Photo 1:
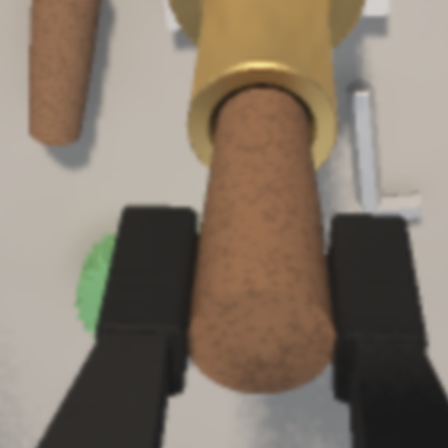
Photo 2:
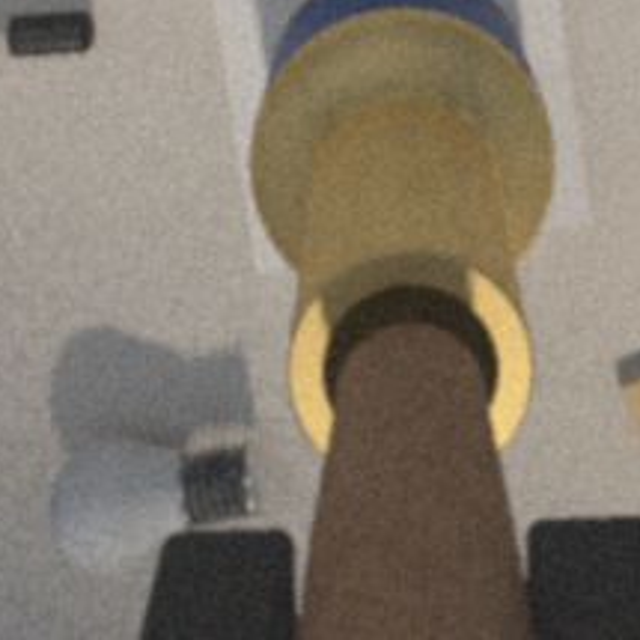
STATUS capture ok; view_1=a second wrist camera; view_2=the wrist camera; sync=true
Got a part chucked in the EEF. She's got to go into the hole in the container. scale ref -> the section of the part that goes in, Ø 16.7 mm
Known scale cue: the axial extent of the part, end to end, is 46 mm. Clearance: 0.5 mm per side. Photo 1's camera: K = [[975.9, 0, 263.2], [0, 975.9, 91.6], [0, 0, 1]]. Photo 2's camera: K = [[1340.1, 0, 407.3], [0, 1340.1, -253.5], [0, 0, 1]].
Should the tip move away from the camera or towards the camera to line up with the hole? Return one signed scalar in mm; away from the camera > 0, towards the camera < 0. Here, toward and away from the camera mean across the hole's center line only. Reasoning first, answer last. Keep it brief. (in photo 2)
Photo 2: tip at (411, 396), hole at (410, 371)
Photo 1: tip at (262, 127), hole at (262, 130)
Let g be the gap along the axis, d the offset away from photo 2's camera, and s the offset to the right in photo 2
s ≈ 0.0 mm
In photo 2 it looks 2.2 mm out along the axis: 0.47 g + 0.88 d = 2.2
In photo 1 it looks -0.5 mm out along the axis: 0.55 g - 0.83 d = -0.5
Solving: g = 1.6 mm, d = 1.7 mm
Final answer: -1.7
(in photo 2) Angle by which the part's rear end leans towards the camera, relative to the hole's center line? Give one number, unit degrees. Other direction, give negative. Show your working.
If it were straight, the part would be seen about 29° from end-on
It's seen about 28° from end-on
Its rear end leans 29 - 28 = 1° towards the camera, so its tip points away from the camera
Final answer: 1
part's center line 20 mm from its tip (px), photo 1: (262, 206)
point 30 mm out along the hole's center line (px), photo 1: (258, 253)
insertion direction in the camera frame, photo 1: [0.02, -0.52, 0.85]
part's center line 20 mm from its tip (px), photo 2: (413, 525)
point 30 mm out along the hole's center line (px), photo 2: (418, 576)
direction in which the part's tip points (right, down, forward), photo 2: [0.00, -0.05, 1.00]
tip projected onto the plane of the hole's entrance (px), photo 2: (411, 387)
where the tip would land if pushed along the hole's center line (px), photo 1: (262, 121)
